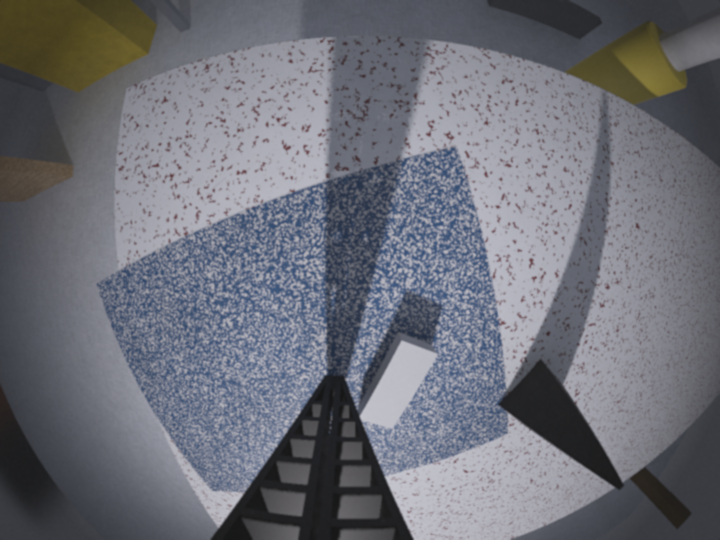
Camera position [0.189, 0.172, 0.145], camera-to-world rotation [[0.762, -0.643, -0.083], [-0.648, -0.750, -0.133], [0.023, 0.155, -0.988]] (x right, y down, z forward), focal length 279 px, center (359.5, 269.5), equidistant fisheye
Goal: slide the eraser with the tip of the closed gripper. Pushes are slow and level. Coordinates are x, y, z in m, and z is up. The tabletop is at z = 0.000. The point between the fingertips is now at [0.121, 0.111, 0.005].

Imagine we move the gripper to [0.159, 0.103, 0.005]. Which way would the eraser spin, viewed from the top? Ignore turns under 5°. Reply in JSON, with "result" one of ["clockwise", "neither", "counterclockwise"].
{"result": "clockwise"}

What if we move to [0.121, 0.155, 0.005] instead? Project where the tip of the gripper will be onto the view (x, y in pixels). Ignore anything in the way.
[281, 333]
